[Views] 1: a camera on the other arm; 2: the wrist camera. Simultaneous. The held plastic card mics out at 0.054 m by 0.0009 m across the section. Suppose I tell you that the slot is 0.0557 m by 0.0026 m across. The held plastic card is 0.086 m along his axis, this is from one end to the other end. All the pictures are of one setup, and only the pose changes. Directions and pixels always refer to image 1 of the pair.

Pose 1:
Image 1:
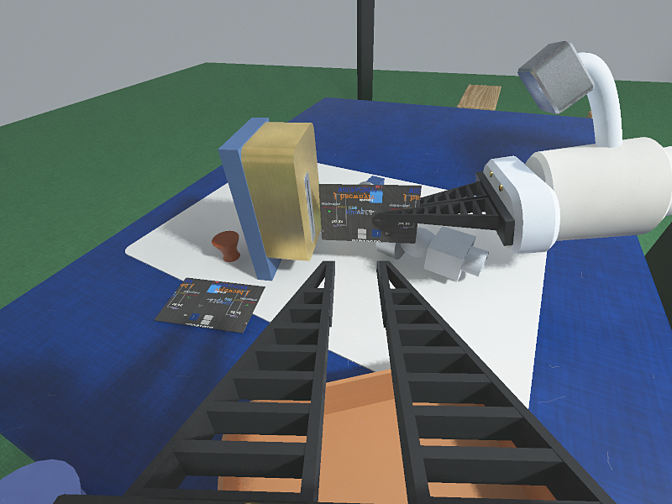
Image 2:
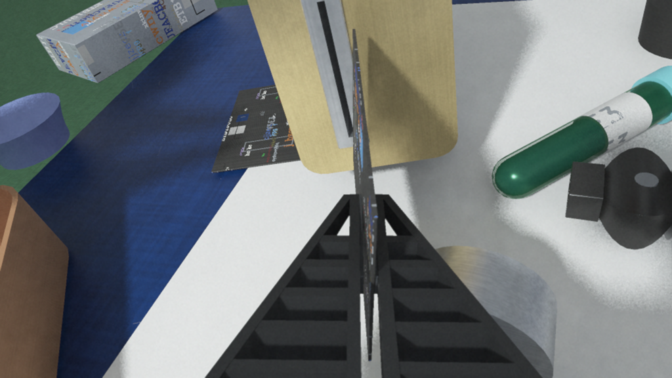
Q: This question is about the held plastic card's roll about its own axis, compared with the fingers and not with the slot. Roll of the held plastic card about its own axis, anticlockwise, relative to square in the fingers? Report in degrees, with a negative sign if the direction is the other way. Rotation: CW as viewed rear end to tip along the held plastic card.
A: 0
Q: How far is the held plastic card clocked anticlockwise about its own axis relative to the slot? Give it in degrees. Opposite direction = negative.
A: -10
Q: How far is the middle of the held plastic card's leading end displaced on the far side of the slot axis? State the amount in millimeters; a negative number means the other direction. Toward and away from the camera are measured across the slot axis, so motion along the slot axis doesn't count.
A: +8
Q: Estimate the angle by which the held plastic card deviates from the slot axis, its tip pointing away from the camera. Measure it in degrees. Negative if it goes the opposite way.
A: -1
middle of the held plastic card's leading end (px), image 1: [320, 213]
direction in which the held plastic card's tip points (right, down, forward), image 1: [-0.99, -0.05, 0.14]

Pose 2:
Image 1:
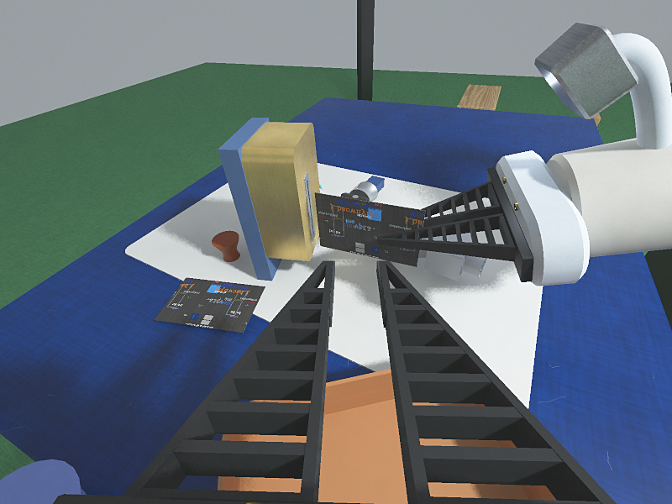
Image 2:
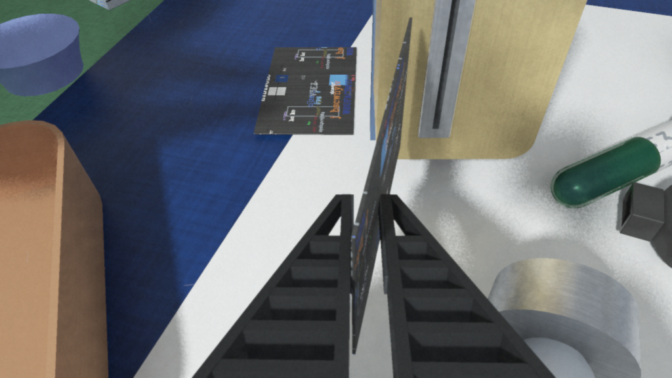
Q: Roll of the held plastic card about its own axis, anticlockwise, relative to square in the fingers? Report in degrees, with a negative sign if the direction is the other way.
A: 0
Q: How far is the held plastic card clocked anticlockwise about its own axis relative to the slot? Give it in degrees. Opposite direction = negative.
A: 0
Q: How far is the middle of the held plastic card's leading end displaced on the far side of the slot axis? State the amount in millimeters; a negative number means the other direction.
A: -12
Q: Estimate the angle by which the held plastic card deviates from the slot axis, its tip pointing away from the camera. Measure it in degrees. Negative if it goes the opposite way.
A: +10
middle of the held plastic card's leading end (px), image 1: [317, 220]
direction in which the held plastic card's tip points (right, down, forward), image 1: [-0.93, -0.21, 0.31]

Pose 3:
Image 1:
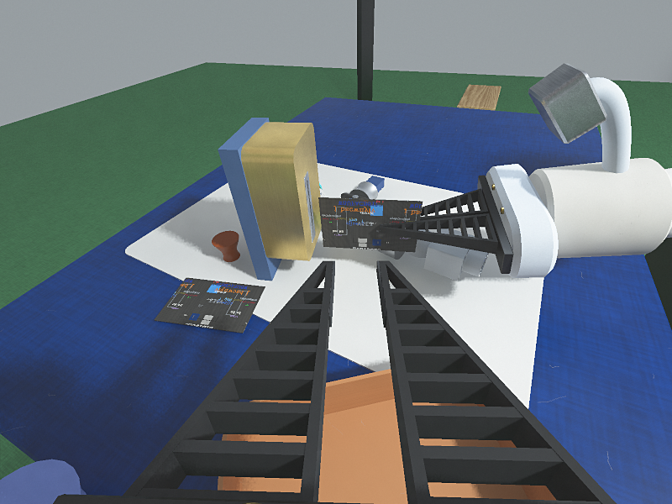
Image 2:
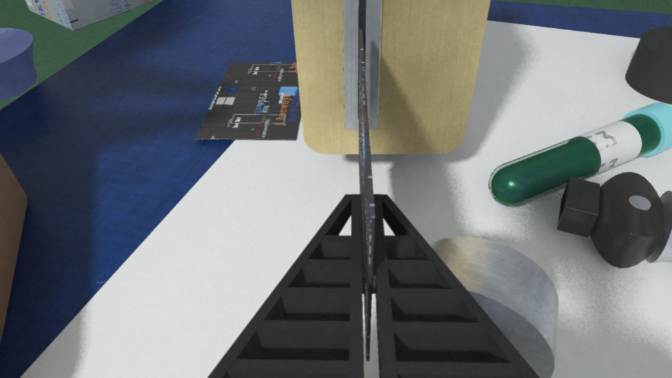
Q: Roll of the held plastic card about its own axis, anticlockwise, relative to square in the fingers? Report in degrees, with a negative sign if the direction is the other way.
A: 0
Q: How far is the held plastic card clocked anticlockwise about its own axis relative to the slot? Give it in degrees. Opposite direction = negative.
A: 0
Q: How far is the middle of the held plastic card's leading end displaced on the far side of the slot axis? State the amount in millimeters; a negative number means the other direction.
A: +8
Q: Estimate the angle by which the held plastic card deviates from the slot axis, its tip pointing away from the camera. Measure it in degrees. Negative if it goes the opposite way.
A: -1
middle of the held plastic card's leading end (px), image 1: [321, 223]
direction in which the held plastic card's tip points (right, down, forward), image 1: [-0.99, -0.06, 0.15]
